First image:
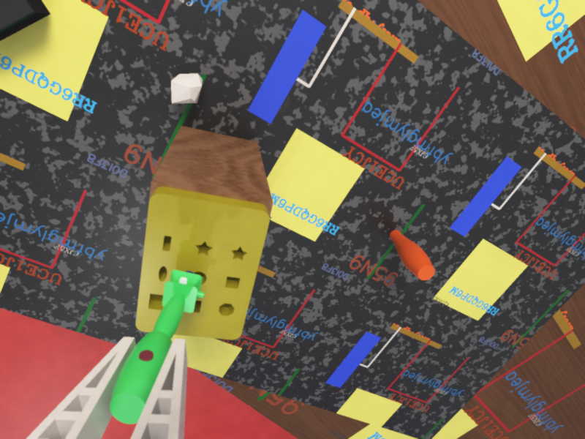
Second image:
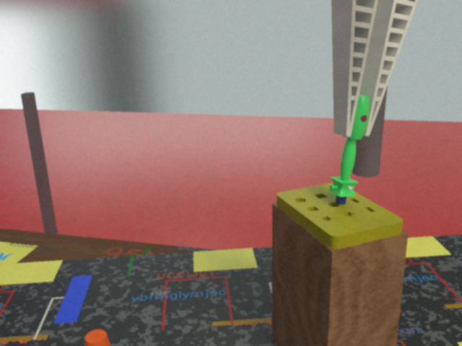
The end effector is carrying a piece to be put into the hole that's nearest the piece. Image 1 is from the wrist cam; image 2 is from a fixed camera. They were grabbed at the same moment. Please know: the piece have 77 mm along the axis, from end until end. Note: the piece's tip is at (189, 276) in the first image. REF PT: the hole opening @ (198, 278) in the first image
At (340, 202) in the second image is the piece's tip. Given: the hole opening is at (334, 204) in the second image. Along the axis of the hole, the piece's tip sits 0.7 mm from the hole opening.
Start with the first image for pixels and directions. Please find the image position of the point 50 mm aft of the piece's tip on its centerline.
(156, 348)

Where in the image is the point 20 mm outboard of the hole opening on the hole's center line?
(195, 302)

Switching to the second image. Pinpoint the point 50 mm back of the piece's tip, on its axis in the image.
(352, 134)

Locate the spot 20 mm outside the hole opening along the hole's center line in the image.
(335, 178)

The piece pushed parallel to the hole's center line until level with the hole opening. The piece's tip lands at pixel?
(340, 203)

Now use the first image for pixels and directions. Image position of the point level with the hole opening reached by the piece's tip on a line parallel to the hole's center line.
(189, 275)

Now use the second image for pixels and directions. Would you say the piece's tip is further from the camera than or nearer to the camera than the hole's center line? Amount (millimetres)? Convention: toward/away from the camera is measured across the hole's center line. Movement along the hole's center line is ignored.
Further, 2 mm

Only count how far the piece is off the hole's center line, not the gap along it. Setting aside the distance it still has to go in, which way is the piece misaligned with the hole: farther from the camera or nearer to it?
Farther

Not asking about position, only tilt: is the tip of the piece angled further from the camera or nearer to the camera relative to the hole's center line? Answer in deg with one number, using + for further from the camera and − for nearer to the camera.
-7

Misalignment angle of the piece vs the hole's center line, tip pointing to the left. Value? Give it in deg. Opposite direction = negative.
6

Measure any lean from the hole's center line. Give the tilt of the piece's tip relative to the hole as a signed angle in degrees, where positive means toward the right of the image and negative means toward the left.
-6°
